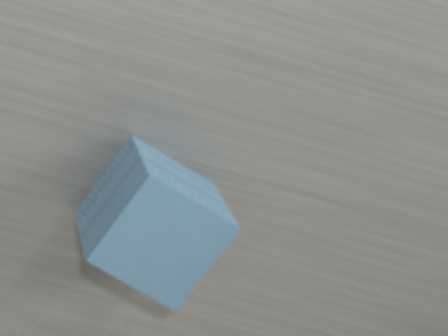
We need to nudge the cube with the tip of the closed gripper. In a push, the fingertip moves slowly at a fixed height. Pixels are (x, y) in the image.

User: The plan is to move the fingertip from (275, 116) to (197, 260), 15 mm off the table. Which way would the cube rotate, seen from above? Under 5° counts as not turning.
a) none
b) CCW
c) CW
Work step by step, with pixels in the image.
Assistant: In the image, it goes mostly down.
The center of mass is at (152, 220).
The push's line passes right of the center of mass.
Pushing down, right of the center of mass, turns it clockwise.
Answer: c
